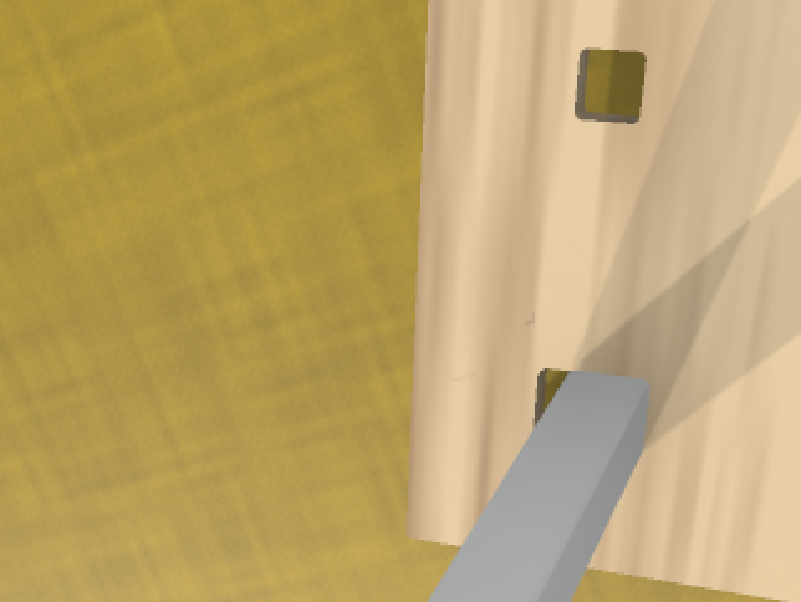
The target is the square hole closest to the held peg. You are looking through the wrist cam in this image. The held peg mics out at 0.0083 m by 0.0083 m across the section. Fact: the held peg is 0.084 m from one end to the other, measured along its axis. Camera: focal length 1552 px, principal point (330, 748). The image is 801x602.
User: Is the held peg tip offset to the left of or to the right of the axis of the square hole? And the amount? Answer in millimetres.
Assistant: right, 3.0 mm

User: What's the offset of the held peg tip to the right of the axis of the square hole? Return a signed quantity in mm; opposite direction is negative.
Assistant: 3.0

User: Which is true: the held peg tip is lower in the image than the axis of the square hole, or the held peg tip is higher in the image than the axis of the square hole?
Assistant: higher

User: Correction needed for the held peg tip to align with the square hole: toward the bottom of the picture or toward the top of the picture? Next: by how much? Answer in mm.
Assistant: down, 0.8 mm

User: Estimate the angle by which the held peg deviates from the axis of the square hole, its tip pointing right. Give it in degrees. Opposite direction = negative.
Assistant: 0.2

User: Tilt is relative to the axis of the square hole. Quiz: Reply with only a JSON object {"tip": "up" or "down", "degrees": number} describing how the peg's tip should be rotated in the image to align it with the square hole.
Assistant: {"tip": "down", "degrees": 5.7}

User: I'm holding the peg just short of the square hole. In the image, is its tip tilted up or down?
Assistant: Up

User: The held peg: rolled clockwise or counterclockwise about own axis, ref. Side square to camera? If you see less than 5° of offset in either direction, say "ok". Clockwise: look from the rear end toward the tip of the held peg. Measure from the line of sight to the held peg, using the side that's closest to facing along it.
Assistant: counterclockwise

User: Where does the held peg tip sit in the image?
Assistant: (606, 412)

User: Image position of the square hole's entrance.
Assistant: (576, 414)

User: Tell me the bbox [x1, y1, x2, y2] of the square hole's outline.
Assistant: [531, 367, 624, 461]

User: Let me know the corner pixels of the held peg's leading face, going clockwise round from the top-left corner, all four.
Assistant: (568, 367), (651, 378), (643, 455), (562, 444)

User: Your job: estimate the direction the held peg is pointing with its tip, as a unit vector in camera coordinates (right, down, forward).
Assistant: [0.36, -0.58, 0.73]

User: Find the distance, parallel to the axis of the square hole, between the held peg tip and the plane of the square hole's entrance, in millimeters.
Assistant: 0.5 mm

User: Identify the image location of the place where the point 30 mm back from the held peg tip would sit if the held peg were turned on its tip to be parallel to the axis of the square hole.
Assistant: (528, 527)

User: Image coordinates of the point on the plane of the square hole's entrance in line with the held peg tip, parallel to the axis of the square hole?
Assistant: (607, 410)
